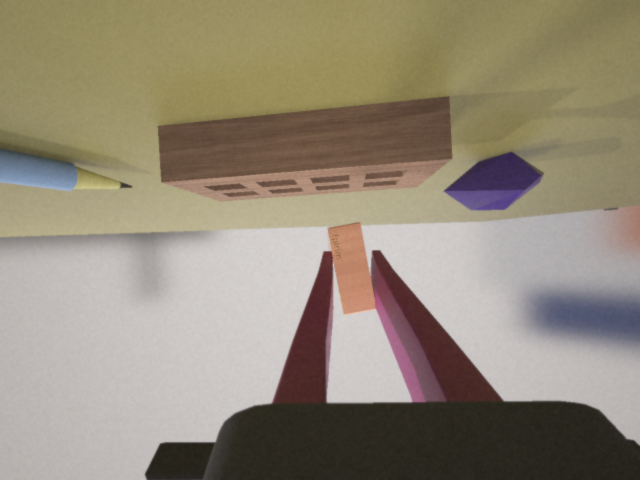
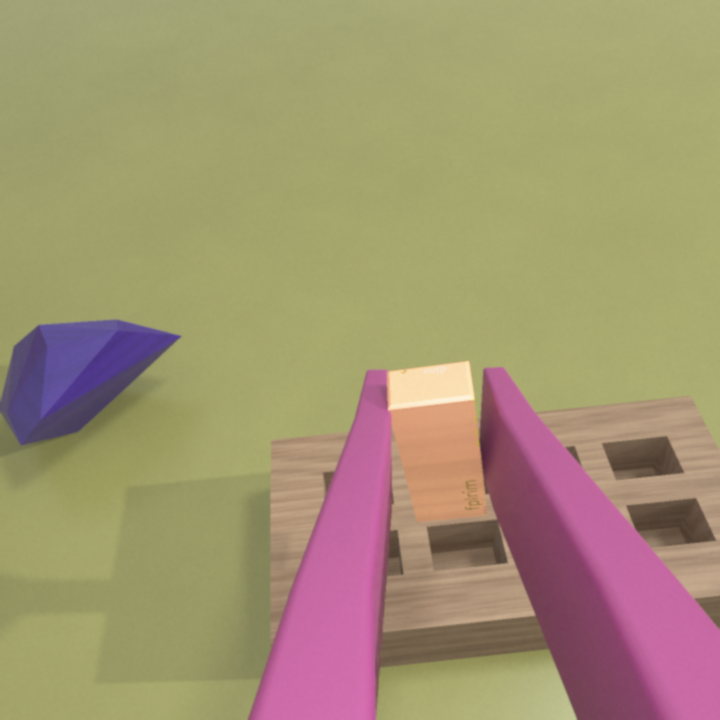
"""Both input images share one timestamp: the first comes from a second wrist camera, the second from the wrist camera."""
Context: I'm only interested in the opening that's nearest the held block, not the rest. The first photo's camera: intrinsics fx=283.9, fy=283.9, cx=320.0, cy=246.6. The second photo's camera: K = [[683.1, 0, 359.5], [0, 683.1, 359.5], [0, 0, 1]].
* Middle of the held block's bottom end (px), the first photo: [343, 225]
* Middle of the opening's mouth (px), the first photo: [330, 179]
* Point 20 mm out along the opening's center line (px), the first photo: [332, 225]
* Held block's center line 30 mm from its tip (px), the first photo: [355, 293]
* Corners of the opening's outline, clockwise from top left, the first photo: [309, 178], [349, 174], [349, 180], [312, 183]
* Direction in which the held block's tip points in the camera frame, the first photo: [-0.19, -0.98, -0.04]
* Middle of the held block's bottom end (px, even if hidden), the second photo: [450, 502]
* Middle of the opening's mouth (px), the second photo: [466, 544]
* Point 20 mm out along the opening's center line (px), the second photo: [471, 499]
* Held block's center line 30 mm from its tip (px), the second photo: [433, 411]
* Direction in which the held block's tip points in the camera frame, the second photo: [0.19, 0.67, 0.72]
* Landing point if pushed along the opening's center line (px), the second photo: [447, 547]
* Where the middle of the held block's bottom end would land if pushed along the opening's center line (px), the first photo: [340, 178]

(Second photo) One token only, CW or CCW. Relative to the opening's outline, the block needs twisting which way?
CCW

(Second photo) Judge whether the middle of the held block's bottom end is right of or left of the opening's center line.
Left

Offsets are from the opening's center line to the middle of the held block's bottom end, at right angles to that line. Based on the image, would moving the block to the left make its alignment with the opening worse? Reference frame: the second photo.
Yes

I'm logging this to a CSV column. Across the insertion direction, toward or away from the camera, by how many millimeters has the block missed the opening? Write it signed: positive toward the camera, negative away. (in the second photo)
1.3

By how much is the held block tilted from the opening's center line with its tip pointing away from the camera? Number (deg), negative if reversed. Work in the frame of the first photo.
-2

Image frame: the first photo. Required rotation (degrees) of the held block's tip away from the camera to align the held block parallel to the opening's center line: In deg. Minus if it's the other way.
2
